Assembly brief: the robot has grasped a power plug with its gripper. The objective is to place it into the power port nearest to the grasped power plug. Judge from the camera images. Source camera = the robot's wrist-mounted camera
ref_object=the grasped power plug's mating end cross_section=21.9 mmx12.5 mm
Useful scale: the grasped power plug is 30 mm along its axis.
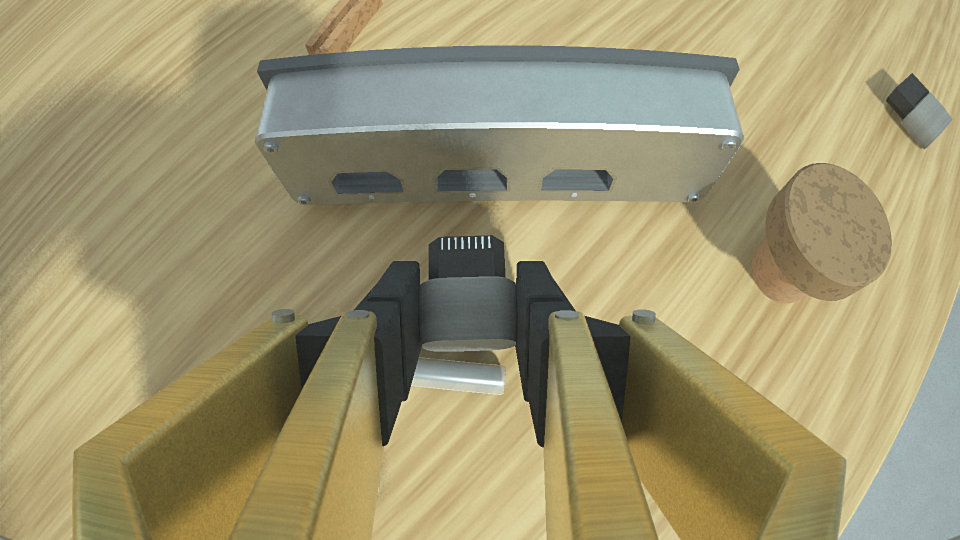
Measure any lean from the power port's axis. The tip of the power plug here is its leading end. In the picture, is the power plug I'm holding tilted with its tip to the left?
Yes

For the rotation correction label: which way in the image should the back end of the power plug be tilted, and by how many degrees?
Left, 2°

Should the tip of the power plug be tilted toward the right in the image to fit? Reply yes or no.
yes

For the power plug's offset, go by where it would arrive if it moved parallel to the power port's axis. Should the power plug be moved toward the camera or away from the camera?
away from the camera

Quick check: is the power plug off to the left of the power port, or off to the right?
It's off to the left.
